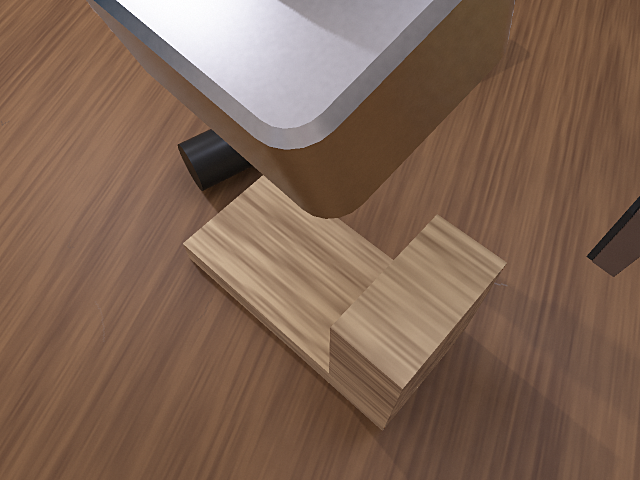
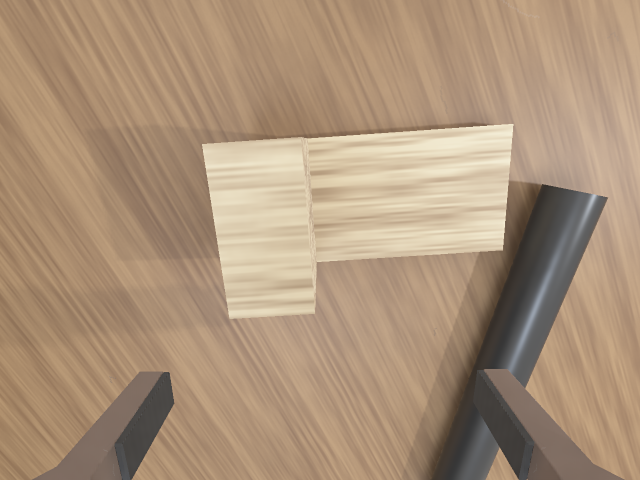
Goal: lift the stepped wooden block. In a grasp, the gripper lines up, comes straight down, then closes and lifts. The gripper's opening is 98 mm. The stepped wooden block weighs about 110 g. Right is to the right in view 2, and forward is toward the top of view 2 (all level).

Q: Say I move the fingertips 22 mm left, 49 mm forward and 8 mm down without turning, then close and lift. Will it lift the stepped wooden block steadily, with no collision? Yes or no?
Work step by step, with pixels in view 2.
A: Open fingertips: [93, 236] and [411, 233]
Their height above the table: 68 mm
Way in: clear.
Between the pads: nothing. They close 2 mm short of it.
Answer: No

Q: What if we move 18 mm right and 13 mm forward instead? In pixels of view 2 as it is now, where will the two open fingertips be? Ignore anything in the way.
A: [224, 352] and [536, 350]

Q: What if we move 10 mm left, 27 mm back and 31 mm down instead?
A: [186, 389] and [412, 388]

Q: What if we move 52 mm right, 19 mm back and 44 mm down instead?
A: [330, 357] and [542, 356]

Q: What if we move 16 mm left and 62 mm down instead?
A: [192, 301] and [389, 300]
